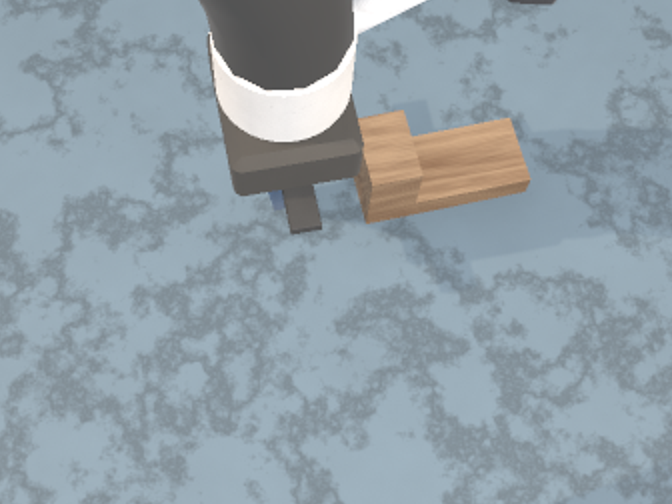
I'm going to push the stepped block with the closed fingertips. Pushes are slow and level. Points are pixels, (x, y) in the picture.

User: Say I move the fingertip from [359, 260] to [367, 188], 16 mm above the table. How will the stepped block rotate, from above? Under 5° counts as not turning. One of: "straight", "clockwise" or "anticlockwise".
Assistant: clockwise

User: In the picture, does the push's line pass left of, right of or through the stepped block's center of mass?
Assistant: Left of it

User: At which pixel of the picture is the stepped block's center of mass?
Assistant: [418, 167]
